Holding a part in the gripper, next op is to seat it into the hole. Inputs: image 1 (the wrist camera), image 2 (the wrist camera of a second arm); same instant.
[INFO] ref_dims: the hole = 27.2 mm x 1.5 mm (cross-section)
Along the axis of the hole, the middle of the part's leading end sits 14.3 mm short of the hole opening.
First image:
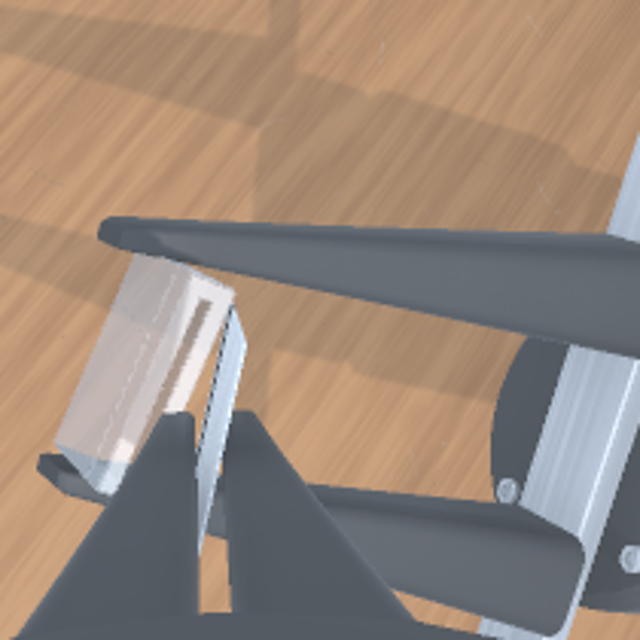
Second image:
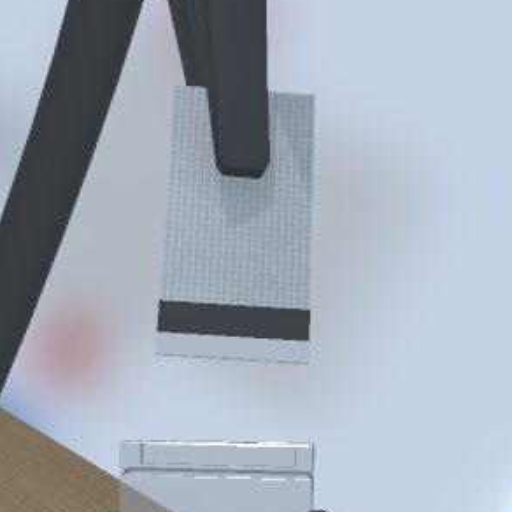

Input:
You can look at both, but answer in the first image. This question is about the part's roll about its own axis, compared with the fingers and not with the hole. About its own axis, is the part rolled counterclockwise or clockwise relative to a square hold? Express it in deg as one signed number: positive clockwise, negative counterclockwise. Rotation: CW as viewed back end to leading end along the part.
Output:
15
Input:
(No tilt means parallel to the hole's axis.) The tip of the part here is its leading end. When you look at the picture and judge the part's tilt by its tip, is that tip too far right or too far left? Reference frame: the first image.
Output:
The tip is too far right.
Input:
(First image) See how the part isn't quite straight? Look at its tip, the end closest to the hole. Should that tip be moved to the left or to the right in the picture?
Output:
Left
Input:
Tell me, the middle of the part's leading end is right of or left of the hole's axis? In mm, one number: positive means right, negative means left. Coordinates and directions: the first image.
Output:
1.2
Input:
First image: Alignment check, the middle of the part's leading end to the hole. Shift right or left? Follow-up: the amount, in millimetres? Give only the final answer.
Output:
Left, 1.2 mm
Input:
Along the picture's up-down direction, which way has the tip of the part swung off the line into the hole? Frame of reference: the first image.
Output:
Downward
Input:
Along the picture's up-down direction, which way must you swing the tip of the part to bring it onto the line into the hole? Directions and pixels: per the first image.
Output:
Upward
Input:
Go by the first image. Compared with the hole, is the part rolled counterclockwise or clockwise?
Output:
Counterclockwise
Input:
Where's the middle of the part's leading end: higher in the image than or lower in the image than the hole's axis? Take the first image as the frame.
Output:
Higher
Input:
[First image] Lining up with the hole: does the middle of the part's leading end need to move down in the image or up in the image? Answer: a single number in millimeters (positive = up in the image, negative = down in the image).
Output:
-2.1
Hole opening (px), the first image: [167, 391]
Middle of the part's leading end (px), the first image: [210, 401]
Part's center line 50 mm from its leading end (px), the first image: [214, 472]
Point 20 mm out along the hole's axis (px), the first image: [216, 429]
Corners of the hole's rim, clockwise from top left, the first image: [201, 299], [211, 303], [133, 481], [123, 478]
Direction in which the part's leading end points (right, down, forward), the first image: [0.01, -0.12, 0.99]
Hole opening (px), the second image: [217, 442]
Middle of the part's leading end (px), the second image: [232, 358]
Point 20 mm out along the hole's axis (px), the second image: [219, 325]
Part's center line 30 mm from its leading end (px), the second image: [239, 204]
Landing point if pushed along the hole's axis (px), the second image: [231, 442]
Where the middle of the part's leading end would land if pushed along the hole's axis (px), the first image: [174, 376]
